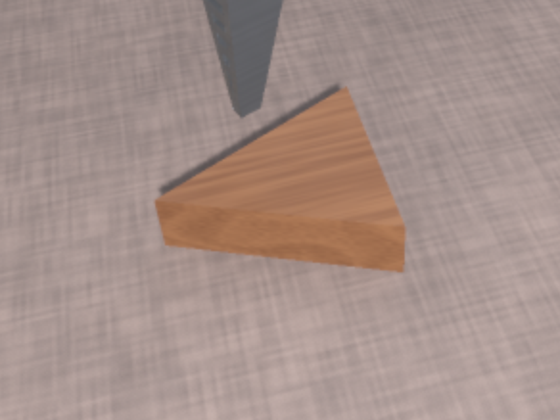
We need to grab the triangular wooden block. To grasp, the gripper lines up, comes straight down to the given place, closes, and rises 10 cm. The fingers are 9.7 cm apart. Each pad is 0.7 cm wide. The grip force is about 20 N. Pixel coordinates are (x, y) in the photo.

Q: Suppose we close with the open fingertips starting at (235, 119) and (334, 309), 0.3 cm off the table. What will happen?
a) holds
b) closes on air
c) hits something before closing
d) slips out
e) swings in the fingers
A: a
